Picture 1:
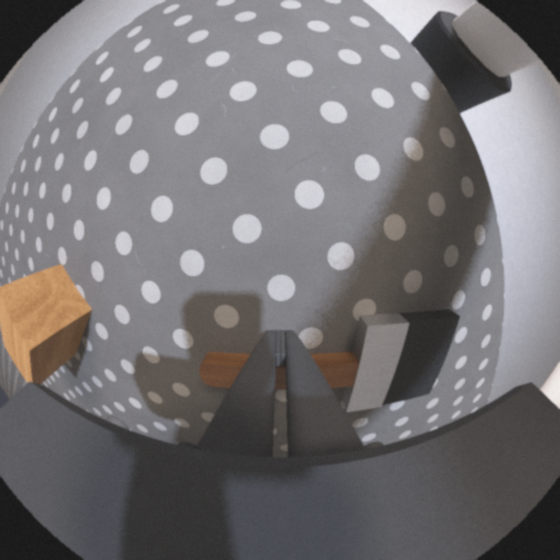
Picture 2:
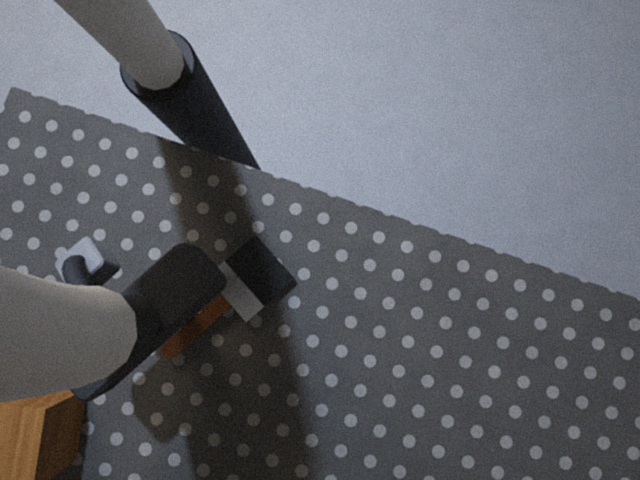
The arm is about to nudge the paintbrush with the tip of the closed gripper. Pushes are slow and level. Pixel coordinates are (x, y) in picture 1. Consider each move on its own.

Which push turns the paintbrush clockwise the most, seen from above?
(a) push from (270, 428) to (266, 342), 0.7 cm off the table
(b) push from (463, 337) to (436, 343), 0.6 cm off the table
(a)

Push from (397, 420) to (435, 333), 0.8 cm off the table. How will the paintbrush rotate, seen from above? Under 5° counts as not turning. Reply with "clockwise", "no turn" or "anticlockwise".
anticlockwise

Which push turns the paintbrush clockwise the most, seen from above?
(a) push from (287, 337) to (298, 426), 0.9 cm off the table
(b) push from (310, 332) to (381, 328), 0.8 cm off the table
(b)

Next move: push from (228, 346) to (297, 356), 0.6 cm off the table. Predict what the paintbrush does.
It slides along with almost no turn.

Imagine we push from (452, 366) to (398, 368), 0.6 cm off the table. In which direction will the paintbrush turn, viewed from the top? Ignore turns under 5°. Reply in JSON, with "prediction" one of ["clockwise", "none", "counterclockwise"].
{"prediction": "none"}

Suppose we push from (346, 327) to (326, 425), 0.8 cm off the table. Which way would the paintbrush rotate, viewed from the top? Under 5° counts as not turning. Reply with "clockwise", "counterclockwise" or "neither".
counterclockwise

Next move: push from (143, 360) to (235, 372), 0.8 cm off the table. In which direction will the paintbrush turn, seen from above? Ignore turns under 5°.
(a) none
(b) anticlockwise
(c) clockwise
a

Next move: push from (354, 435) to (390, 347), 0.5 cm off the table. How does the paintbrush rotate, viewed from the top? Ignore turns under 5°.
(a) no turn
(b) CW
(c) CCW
c

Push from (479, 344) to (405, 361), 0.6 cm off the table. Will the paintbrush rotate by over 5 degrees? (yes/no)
no

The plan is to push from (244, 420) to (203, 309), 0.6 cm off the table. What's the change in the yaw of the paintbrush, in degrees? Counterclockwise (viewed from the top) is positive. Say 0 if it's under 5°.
-25

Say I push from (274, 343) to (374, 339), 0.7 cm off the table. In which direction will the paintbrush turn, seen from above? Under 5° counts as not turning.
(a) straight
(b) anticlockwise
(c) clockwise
c

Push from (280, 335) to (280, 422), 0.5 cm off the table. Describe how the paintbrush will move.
It slides, and turns counterclockwise by about 40° (seen from above).
